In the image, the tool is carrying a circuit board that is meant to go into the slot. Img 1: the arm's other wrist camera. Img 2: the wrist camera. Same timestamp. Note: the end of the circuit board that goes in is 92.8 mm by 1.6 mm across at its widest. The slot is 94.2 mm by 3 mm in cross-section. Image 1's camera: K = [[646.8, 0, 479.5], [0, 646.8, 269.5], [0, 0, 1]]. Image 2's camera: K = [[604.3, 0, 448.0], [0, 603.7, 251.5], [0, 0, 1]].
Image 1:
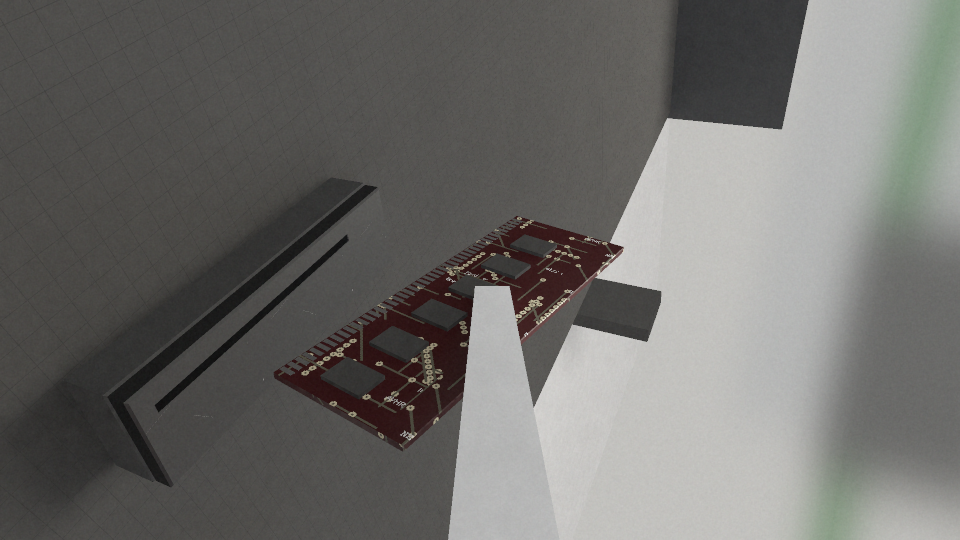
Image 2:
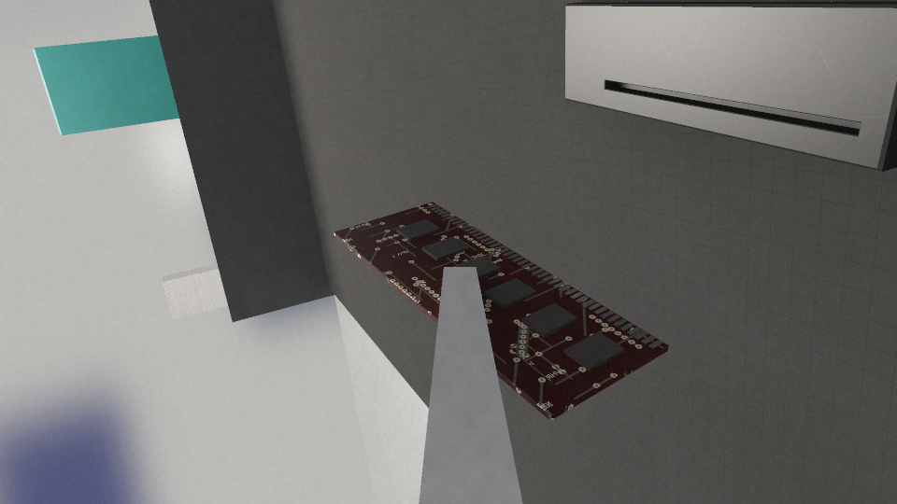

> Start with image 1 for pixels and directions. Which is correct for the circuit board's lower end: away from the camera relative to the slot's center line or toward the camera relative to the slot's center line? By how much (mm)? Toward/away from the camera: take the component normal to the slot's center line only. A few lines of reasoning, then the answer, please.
Image 1: leading end at [418, 281], slot at [267, 310]
Image 2: leading end at [527, 261], slot at [704, 102]
Let g be the gap along the axis, d the offset away from image 1's camera, and s the offset downward in image 1
s ≈ -19.0 mm
In image 1 it looks 33.3 mm out along the axis: 0.77 g + 0.64 d + 0.03 s = 33.3
In image 2 it looks 33.5 mm across the axis (down is positive): -0.88 d - 0.48 s = 33.5
Solving: g = 67.0 mm, d = -27.7 mm
So: toward, 27.7 mm

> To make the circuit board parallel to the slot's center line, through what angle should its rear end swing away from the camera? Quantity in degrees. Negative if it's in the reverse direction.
+7

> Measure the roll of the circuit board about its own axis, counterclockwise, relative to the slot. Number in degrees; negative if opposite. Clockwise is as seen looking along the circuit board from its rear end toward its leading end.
-7

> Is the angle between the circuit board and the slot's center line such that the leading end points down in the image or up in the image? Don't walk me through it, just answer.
up
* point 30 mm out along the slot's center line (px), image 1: [340, 330]
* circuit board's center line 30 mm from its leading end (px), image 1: [515, 318]
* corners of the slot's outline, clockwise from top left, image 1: [158, 402], [345, 235], [347, 242], [161, 410]
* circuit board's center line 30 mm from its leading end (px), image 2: [438, 297]
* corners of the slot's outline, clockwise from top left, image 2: [606, 80], [855, 122], [853, 134], [606, 89]
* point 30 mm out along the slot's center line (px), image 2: [624, 117]
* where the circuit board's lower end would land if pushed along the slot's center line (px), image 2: [709, 210]
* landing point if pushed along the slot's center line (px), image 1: [224, 236]

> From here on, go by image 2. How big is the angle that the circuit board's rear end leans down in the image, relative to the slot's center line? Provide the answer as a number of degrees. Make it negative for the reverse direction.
+4

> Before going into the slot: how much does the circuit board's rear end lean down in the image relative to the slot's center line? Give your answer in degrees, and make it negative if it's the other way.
+4
